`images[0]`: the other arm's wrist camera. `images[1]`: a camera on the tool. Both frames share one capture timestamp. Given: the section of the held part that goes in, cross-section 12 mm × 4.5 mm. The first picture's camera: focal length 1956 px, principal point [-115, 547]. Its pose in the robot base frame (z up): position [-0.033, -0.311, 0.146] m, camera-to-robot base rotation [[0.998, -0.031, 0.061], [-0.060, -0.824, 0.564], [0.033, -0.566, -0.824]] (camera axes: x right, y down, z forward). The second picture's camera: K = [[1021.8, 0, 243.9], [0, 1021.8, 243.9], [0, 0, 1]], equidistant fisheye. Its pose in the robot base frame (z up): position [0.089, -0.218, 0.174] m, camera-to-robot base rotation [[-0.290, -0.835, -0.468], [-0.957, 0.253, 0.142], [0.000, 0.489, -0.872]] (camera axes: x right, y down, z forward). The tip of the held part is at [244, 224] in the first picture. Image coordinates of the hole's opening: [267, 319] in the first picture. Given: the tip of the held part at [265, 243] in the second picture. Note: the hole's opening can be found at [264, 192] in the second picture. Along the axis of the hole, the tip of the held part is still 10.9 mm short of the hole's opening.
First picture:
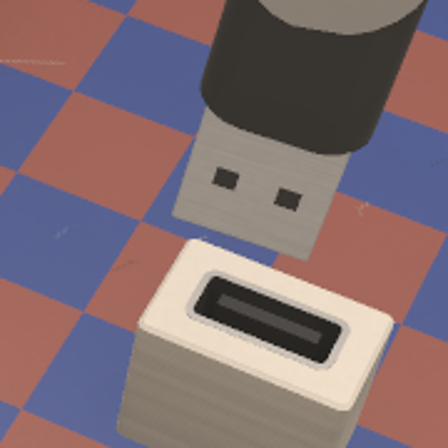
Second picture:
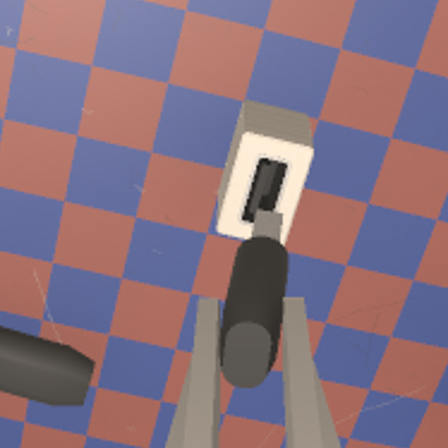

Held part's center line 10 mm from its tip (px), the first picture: [277, 131]
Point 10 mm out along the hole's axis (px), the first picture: [290, 241]
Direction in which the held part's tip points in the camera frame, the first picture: [-0.13, 0.62, 0.78]
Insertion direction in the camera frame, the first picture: [-0.03, 0.57, 0.82]
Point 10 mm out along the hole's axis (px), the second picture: [265, 219]
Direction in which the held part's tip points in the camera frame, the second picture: [0.09, -0.42, 0.90]
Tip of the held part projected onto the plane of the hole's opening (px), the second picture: [264, 213]
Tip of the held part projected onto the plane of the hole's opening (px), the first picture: [221, 310]
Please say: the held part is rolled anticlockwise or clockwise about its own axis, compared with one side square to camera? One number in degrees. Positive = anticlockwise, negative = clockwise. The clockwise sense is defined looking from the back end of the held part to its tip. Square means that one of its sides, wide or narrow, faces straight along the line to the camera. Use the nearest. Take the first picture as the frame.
0
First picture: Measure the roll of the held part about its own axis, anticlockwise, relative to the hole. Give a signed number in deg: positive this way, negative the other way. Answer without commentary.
8
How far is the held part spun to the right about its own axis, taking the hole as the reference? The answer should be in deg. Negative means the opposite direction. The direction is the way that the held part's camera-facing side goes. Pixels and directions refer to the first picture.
8
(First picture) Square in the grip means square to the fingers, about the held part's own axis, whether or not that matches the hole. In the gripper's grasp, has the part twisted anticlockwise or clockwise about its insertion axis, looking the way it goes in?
Clockwise
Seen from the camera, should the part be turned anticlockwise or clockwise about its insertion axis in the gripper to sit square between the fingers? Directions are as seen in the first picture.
Anticlockwise
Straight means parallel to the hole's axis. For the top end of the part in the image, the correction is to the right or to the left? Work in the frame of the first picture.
left
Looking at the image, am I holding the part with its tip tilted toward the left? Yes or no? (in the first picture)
Yes
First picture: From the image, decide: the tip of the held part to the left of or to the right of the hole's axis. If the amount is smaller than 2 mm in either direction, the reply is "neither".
Left
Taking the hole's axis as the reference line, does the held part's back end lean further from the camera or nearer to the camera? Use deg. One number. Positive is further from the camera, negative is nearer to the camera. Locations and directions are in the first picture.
5
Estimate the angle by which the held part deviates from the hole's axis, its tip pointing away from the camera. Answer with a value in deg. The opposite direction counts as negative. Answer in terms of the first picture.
-5
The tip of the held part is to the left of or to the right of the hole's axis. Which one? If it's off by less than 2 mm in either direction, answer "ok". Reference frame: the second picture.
ok
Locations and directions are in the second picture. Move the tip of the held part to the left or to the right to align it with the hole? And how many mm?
0.2 mm right
